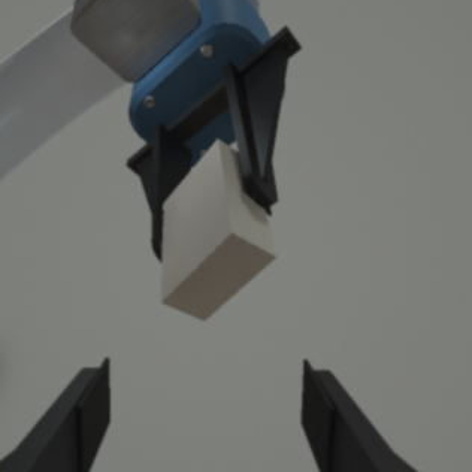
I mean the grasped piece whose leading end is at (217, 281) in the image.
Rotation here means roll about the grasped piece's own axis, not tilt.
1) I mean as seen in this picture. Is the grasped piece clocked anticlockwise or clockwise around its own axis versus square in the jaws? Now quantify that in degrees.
anticlockwise, 11 degrees
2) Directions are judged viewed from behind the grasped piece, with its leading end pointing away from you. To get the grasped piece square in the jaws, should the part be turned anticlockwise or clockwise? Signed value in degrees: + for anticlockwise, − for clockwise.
11
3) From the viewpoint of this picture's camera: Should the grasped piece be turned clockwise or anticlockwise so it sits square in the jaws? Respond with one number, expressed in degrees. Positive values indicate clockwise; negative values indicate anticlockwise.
11
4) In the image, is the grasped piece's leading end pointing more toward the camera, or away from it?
toward
